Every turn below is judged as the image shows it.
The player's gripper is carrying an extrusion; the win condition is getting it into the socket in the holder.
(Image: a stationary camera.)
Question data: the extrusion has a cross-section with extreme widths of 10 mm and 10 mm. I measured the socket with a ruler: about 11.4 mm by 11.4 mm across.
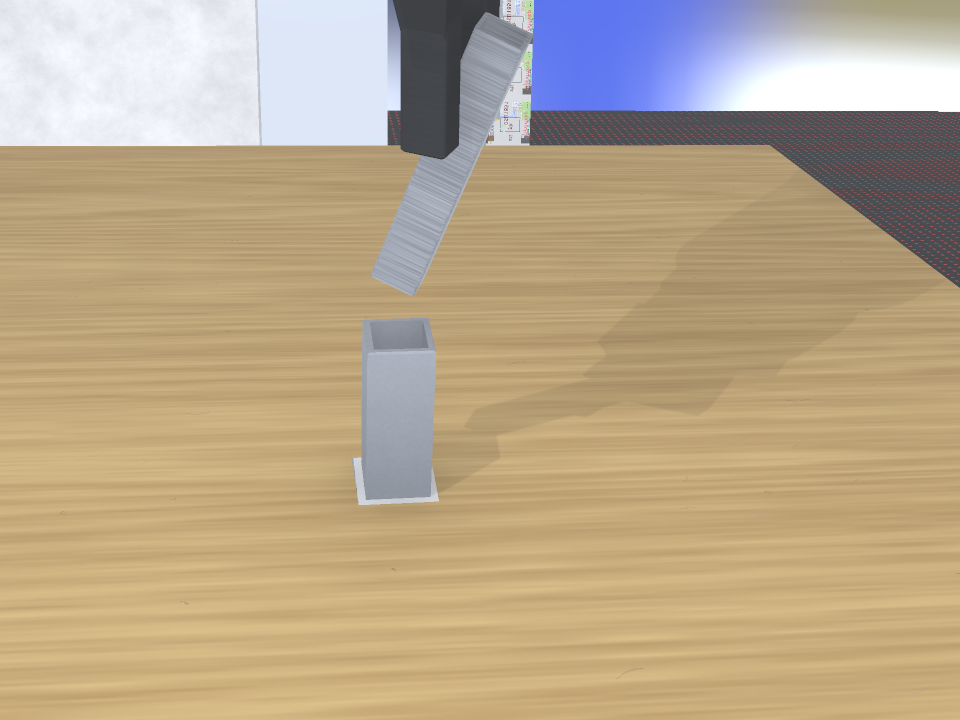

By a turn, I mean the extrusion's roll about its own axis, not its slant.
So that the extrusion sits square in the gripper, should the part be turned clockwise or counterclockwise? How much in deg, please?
9 deg clockwise
